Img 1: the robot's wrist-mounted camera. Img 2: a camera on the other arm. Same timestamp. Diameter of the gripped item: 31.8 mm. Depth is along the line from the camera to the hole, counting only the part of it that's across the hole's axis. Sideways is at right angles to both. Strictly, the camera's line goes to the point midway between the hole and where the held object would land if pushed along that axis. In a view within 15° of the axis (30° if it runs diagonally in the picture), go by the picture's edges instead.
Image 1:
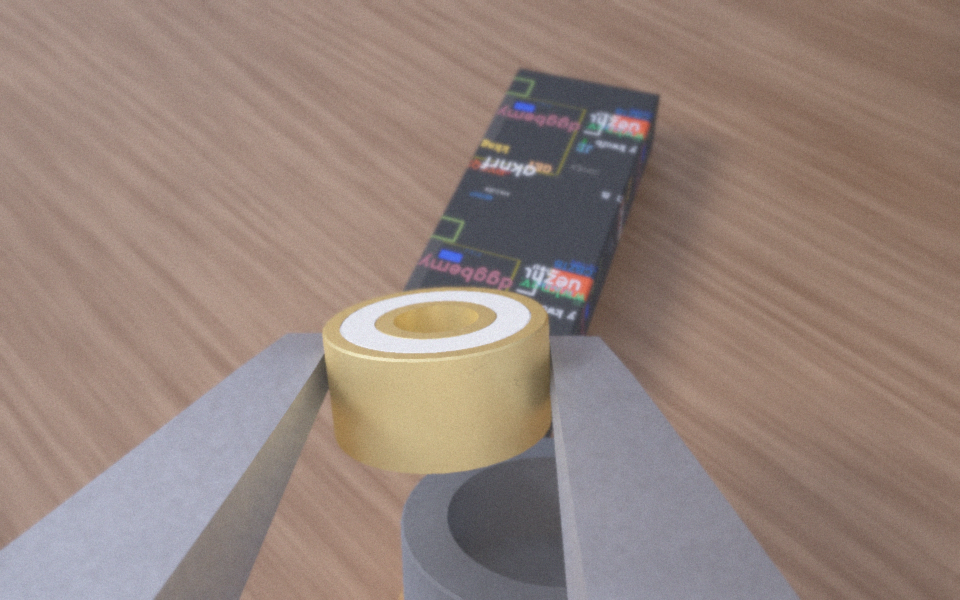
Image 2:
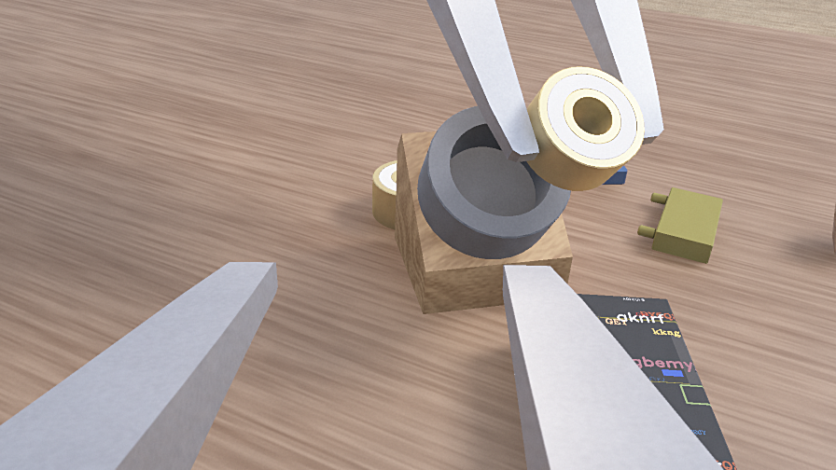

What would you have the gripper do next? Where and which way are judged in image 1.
Tilt the gripped item's tail end 3 deg right and 3 deg to the near side, pivoting on its leading end. Shift the gripped item 17 mm right and 2 mm to the near side. Then push it straight in.
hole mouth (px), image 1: [554, 513]
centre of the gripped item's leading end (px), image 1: [443, 419]
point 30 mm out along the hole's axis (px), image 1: [561, 329]
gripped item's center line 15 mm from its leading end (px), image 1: [436, 322]
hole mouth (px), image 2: [501, 168]
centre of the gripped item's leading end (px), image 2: [568, 141]
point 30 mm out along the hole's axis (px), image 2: [530, 117]
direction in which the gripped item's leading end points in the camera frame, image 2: [-0.23, 0.35, 0.91]
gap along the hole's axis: 15 mm
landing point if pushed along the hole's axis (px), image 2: [551, 165]
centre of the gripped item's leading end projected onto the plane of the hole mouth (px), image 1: [445, 505]
